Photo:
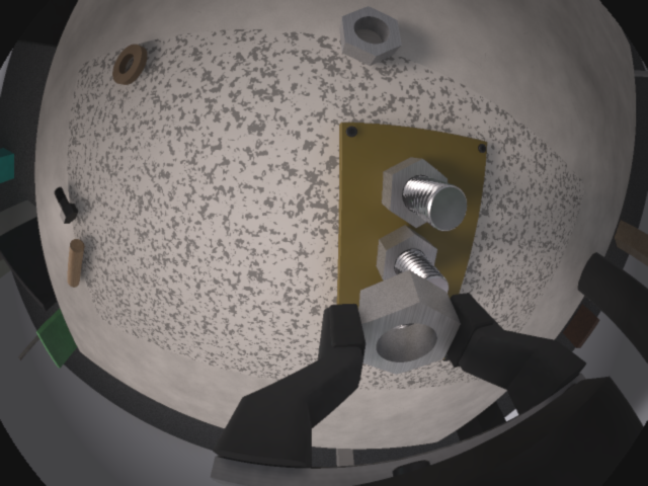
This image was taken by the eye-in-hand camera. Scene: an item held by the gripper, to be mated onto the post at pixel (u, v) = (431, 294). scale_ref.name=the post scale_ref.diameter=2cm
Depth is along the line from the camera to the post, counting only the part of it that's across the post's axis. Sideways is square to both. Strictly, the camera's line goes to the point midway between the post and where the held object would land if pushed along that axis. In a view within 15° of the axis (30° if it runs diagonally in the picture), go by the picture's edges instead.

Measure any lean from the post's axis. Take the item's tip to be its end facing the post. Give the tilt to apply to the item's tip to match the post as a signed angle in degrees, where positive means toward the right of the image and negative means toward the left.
-9°

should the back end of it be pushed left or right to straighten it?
right

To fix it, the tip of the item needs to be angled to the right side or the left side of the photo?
It needs to be angled to the left side.

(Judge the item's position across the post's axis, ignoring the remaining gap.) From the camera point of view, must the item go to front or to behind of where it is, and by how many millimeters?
To behind, 17.2 mm

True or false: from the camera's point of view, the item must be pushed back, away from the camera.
True

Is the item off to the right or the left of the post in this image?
The left

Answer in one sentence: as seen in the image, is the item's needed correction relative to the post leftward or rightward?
Its needed correction is rightward.

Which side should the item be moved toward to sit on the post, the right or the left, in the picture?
right
